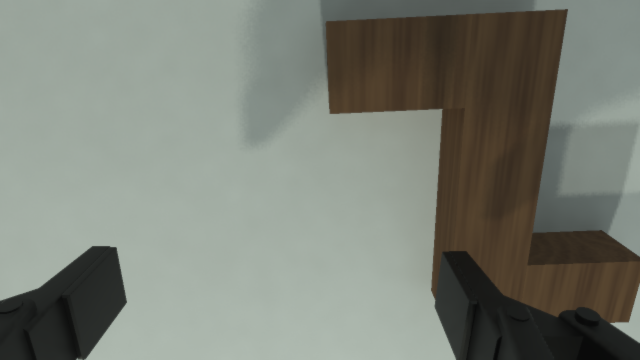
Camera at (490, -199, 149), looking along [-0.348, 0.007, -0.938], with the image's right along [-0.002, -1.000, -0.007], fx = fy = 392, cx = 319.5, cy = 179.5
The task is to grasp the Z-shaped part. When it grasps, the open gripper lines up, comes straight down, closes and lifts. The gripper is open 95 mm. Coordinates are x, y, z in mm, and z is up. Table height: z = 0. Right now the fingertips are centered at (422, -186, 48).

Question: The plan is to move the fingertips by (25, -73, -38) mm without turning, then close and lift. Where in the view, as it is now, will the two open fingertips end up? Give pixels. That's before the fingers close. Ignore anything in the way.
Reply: (356, 159) and (614, 162)

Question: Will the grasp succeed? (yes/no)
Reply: yes
